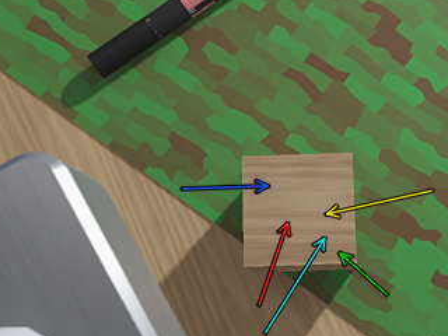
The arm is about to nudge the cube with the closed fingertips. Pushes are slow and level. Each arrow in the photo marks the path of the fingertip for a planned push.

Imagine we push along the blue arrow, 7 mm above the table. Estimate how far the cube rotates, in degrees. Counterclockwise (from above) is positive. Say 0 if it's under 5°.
-17

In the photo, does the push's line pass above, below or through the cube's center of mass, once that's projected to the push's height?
Above it

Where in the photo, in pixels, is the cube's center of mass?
[301, 216]

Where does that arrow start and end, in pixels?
From [182, 188] to [267, 185]
